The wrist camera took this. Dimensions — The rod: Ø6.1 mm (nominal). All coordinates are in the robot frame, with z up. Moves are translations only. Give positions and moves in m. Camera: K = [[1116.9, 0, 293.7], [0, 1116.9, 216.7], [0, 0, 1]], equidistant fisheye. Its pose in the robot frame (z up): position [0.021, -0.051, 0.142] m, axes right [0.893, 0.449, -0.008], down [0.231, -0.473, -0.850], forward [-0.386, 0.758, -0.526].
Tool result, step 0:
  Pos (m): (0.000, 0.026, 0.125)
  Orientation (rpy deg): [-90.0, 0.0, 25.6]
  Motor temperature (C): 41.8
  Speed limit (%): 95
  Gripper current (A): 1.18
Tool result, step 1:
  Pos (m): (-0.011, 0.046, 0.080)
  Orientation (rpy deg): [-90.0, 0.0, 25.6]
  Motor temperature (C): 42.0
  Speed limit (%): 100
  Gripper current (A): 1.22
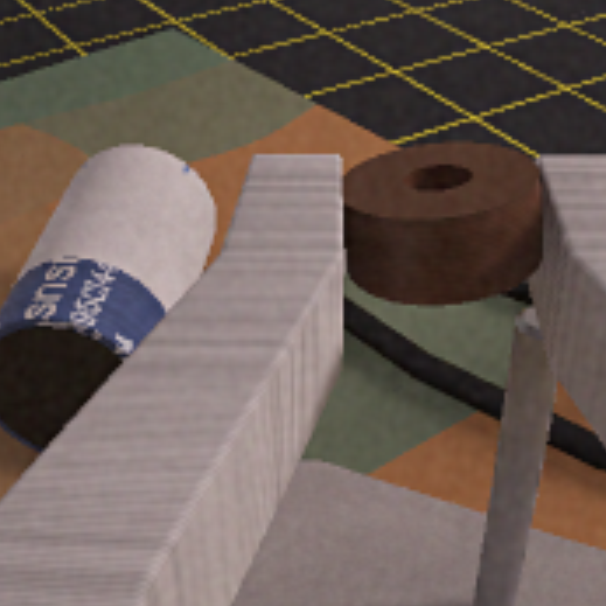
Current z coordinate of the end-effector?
0.080 m

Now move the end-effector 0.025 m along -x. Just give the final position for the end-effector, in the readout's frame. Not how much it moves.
(-0.036, 0.046, 0.080)

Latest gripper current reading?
1.22 A

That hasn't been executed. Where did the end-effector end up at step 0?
(0.000, 0.026, 0.125)

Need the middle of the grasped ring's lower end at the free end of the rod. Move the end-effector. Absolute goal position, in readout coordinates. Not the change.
(-0.003, 0.058, 0.067)
